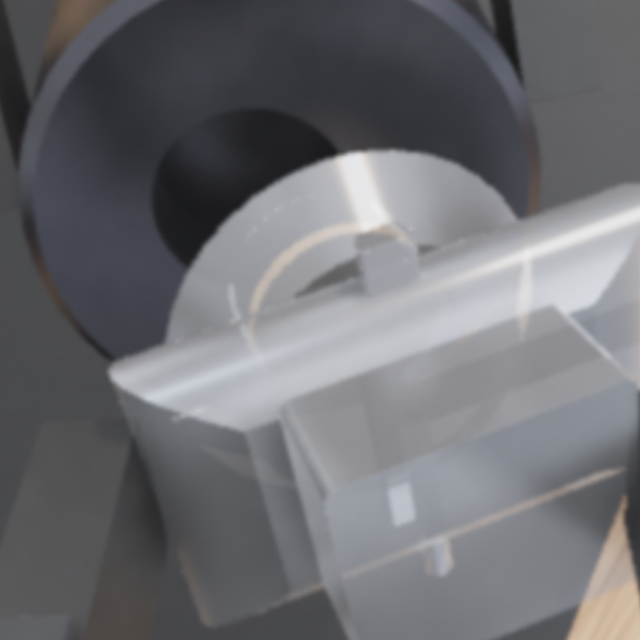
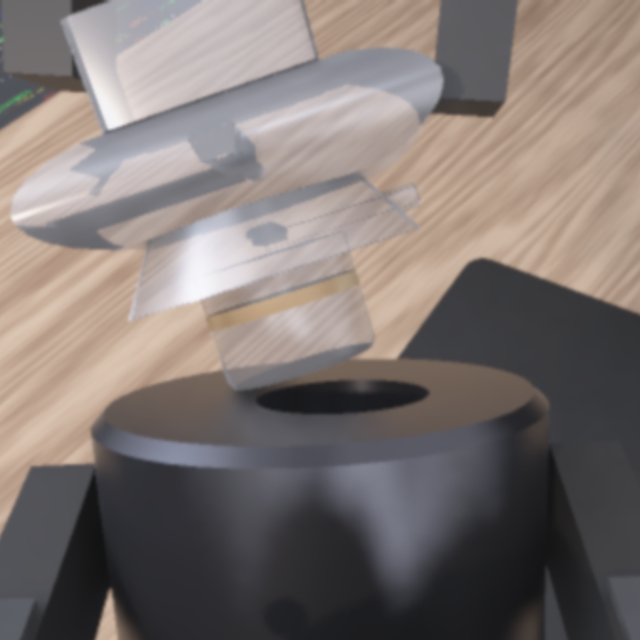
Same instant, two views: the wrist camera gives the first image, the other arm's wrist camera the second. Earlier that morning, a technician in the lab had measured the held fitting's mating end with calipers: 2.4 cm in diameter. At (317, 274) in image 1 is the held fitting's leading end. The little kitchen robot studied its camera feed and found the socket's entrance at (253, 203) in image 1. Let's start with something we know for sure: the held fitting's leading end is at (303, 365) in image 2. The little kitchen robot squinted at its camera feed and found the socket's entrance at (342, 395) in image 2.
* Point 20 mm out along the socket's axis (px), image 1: (260, 288)
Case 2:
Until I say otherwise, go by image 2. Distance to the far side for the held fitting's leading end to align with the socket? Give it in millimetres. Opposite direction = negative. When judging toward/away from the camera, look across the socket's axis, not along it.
-10
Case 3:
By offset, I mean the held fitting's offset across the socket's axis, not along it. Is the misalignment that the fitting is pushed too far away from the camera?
Yes
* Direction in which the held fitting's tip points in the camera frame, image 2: [0.30, 0.93, 0.22]
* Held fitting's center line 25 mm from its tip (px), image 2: (253, 206)
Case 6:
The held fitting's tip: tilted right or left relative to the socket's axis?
Right
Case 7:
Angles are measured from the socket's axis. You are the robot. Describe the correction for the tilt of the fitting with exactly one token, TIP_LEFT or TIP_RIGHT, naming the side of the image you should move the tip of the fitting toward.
TIP_LEFT
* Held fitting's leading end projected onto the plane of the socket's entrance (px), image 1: (315, 262)
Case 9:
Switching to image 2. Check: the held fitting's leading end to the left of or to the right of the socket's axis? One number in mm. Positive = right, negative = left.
-6
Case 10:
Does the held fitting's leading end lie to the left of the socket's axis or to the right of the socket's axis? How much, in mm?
Left, 6 mm
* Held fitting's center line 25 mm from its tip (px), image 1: (388, 380)
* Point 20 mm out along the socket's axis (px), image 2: (335, 253)
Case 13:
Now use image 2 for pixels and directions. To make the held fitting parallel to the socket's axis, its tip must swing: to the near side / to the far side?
Far side
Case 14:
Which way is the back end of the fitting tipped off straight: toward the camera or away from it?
The back end is tipped away from the camera.
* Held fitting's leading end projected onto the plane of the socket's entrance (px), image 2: (304, 384)
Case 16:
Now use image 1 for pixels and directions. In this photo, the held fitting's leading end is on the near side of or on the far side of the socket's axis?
Far side
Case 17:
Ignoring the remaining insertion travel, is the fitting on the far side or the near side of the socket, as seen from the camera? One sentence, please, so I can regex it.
It is on the far side.
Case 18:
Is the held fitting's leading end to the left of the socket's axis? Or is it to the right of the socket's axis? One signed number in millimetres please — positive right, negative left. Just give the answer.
7
